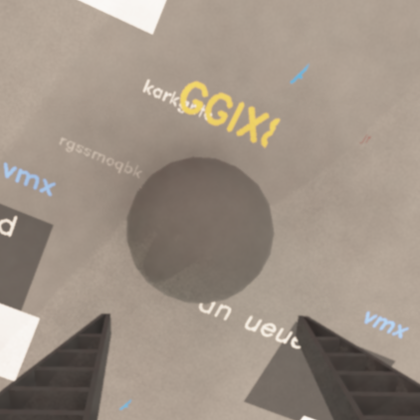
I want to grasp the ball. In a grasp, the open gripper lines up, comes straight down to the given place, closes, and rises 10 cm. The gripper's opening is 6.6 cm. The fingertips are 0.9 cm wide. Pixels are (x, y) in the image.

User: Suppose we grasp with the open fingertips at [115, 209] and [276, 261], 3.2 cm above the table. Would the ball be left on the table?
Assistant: No.
